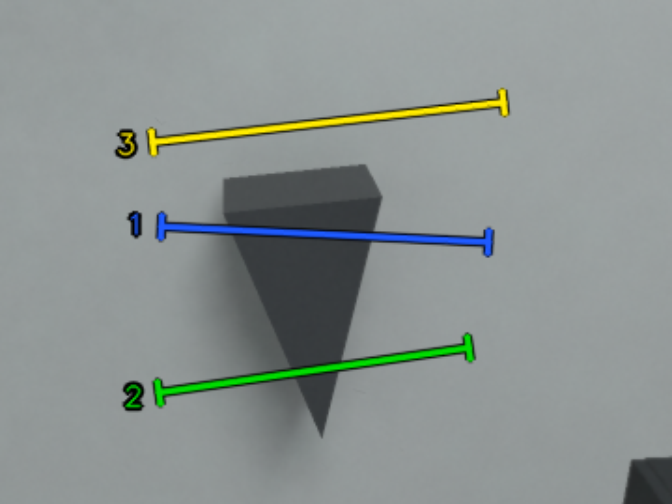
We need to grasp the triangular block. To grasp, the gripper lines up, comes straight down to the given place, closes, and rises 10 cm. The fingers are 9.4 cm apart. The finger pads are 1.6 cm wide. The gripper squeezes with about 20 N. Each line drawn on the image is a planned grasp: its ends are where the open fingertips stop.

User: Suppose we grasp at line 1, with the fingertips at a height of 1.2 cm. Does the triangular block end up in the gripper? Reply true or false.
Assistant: true
